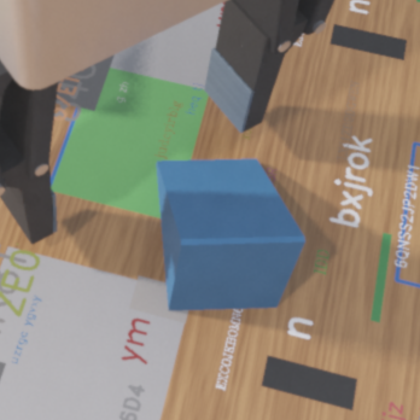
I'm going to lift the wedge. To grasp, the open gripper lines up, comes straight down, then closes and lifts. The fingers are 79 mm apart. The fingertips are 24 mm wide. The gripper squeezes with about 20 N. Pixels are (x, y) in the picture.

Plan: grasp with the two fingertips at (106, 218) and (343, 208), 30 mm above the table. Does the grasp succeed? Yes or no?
Yes
